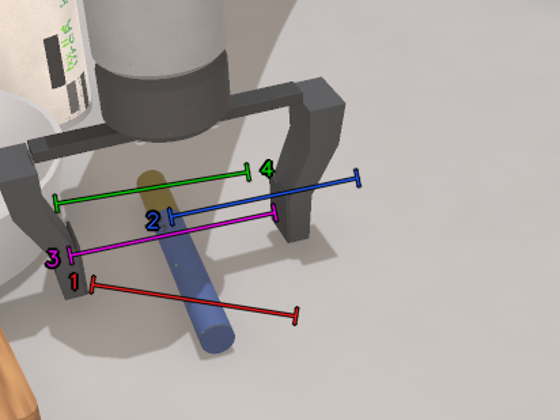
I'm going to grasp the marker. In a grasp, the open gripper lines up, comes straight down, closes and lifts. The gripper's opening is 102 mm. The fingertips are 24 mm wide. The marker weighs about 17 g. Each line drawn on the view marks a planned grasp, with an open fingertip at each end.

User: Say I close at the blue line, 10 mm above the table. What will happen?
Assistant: A finger hits the marker on the way in.
